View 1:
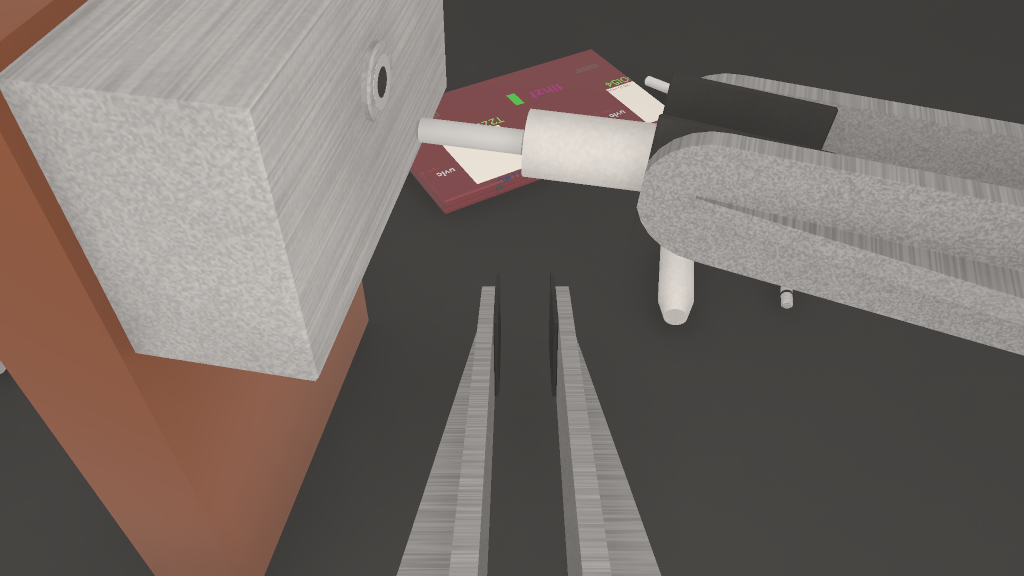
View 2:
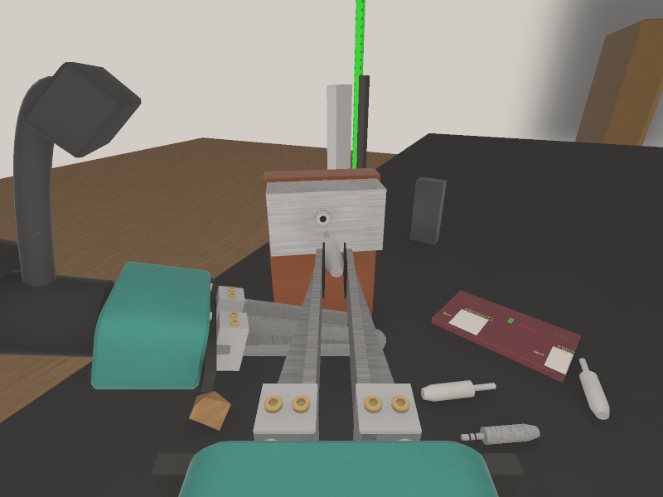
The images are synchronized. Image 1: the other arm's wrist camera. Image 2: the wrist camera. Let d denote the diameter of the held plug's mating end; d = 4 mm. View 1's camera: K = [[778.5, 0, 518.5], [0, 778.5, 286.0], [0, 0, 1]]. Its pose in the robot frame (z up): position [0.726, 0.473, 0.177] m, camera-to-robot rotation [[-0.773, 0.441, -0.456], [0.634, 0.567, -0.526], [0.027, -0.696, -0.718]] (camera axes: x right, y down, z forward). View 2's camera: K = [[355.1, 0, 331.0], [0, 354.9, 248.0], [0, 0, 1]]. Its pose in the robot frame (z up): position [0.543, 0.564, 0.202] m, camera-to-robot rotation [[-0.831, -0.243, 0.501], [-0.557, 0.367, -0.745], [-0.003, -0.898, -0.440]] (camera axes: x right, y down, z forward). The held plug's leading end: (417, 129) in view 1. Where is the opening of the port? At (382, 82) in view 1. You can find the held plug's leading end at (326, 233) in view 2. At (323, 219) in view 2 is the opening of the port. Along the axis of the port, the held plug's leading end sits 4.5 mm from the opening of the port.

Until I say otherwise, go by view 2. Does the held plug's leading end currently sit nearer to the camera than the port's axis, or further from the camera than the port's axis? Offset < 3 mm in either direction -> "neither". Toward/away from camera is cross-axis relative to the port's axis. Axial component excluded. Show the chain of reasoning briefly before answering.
View 2: leading end at (326, 233), port at (323, 219)
View 1: leading end at (417, 129), port at (382, 82)
Let g be the gap along the axis, d the offset away from view 2's camera, and s the offset to the right in view 2
s ≈ -0.6 mm
In view 2 it looks 10.2 mm out along the axis: 0.38 g + 0.93 d = 10.2
In view 1 it looks 6.2 mm out along the axis: 0.96 g + 0.21 d + 0.2 s = 6.2
Solving: g = 4.6 mm, d = 9.1 mm
So: Further
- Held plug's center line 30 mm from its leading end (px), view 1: (601, 152)
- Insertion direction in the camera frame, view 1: [-0.99, -0.14, 0.10]
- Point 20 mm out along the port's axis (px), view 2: (326, 230)
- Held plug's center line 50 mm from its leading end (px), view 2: (336, 269)
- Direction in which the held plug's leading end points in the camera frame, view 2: [-0.12, -0.44, 0.89]
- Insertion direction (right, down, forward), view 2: [-0.12, -0.44, 0.89]
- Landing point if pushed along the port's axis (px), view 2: (325, 231)
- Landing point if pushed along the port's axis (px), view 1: (390, 126)
